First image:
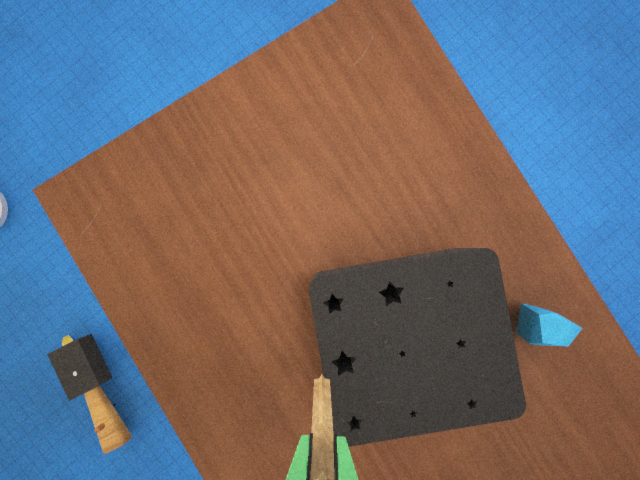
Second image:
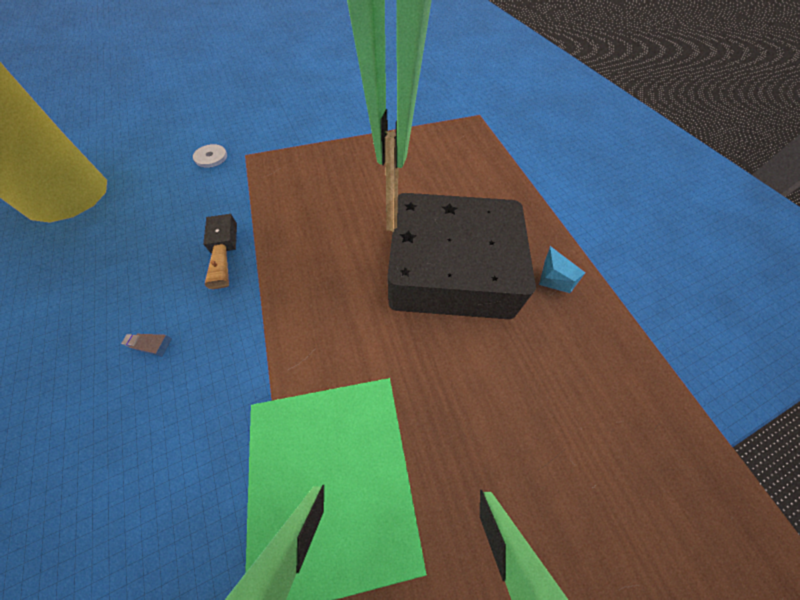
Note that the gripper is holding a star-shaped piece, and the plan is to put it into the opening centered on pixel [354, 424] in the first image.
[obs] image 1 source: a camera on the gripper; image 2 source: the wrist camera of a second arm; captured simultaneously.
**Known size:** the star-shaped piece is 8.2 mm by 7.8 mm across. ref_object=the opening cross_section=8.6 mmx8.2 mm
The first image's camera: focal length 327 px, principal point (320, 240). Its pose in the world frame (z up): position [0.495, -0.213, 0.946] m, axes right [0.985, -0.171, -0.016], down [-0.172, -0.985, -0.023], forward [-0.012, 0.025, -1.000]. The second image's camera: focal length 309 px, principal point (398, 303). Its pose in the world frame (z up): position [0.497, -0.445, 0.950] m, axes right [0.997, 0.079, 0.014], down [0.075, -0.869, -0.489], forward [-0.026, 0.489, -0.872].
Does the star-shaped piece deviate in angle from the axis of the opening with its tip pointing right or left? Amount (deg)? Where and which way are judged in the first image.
Left, 1°

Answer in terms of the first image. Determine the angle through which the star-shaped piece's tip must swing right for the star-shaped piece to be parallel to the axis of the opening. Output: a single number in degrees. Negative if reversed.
1

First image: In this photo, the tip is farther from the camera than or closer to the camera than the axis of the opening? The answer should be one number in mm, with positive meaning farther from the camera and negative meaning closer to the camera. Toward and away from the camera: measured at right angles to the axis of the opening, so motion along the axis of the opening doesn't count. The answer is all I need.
-29.5

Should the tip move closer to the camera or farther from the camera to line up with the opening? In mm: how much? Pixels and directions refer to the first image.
Farther, 29.5 mm

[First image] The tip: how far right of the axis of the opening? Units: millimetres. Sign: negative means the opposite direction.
-15.7

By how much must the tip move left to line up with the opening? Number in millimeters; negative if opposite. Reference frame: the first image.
-15.7

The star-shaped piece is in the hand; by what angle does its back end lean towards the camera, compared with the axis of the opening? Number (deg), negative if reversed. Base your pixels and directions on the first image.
0
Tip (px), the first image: (321, 381)
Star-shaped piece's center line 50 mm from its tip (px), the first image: (322, 438)
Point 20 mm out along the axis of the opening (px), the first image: (358, 445)
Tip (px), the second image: (391, 228)
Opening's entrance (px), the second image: (405, 272)
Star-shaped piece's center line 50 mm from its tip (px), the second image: (391, 171)
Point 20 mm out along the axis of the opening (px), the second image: (406, 255)
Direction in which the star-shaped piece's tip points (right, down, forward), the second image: [-0.03, 0.48, 0.88]
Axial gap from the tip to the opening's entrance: 12.0 mm
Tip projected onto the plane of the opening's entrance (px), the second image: (391, 238)
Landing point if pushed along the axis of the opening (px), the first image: (322, 372)
